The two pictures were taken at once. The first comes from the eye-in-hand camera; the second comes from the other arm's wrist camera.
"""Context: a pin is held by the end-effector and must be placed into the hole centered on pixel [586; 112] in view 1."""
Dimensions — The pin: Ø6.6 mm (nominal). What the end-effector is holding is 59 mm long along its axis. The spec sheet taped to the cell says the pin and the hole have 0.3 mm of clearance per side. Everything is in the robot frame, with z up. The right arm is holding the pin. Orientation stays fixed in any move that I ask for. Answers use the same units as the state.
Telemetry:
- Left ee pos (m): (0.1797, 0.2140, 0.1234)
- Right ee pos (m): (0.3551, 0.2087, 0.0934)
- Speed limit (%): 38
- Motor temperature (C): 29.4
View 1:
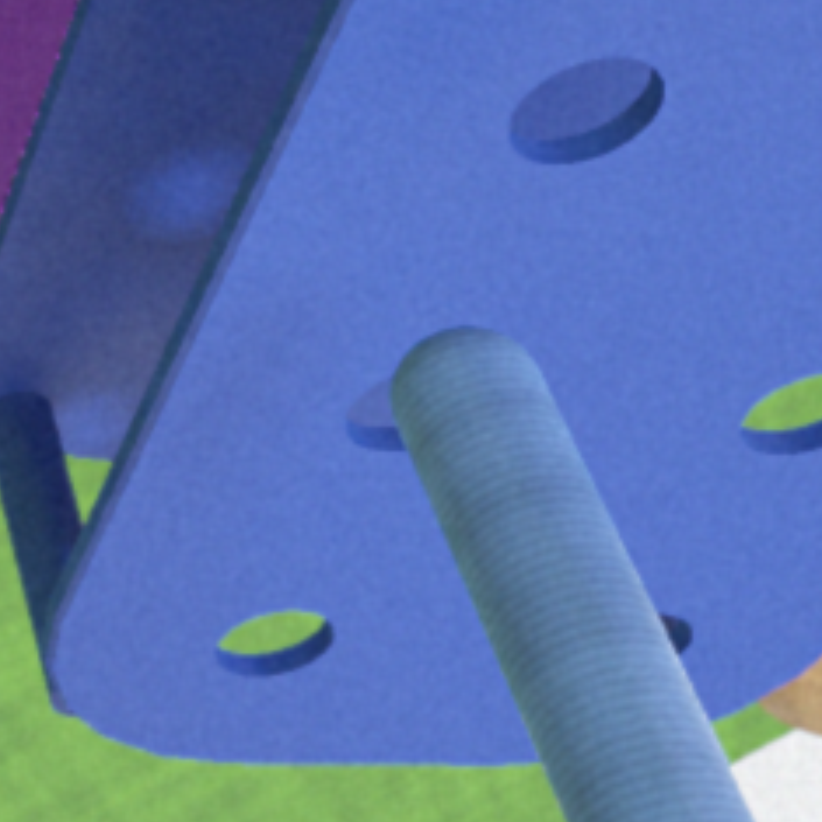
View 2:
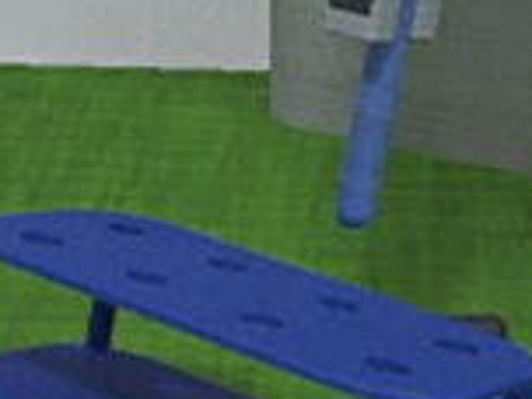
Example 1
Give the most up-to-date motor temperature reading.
29.4 C
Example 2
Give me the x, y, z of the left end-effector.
(0.1797, 0.2140, 0.1234)
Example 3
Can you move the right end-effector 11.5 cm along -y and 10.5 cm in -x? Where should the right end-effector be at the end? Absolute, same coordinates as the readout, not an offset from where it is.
(0.2501, 0.0937, 0.0934)
